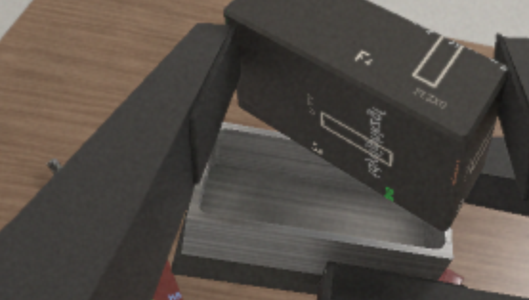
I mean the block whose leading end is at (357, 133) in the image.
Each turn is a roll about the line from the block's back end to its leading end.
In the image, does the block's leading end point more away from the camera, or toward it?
away
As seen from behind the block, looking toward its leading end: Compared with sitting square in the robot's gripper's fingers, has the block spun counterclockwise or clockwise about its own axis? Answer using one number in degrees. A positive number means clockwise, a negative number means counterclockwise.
31
